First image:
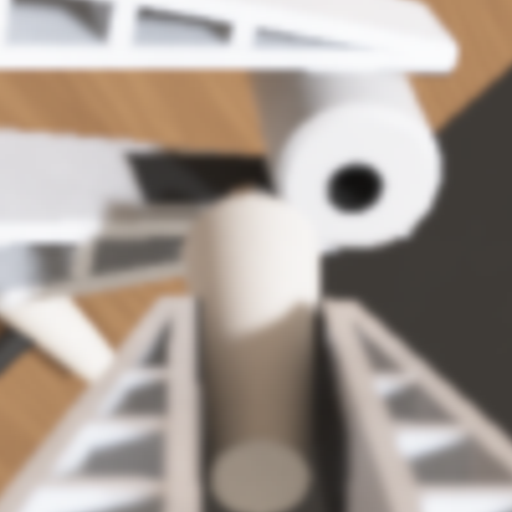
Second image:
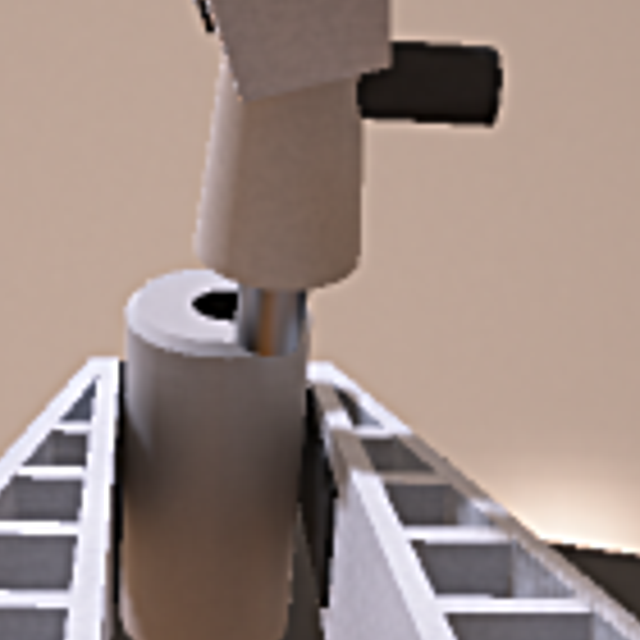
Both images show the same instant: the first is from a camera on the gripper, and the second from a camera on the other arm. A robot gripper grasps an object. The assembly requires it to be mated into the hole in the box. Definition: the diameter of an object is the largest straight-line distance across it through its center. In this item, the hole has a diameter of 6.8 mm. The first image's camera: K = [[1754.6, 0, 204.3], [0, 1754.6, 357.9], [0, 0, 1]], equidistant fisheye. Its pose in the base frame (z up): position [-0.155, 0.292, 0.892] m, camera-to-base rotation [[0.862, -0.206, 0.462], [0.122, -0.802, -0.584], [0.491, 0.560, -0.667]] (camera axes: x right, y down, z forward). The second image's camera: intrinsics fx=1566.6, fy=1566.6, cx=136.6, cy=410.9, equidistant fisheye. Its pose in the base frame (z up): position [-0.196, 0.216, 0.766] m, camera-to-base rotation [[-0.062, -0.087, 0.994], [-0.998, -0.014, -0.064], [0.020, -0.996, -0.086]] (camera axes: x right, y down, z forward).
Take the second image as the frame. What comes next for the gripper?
Swing the object's tail end 5° away from the camera, pivoting on its tip. Shift the object 3.8 mm left and 11.3 mm away from the camera. Then push it straight in.
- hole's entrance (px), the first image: (354, 188)
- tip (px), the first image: (248, 210)
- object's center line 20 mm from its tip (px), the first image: (253, 314)
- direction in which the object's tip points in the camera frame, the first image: [0.00, -0.58, 0.82]
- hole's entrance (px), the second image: (228, 305)
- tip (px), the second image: (268, 339)
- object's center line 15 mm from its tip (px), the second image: (282, 185)
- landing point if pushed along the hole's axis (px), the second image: (267, 363)
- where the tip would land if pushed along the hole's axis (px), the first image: (246, 199)

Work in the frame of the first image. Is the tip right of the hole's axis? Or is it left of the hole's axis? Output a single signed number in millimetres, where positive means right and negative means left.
-11.7

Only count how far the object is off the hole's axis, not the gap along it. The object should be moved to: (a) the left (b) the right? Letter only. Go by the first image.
b
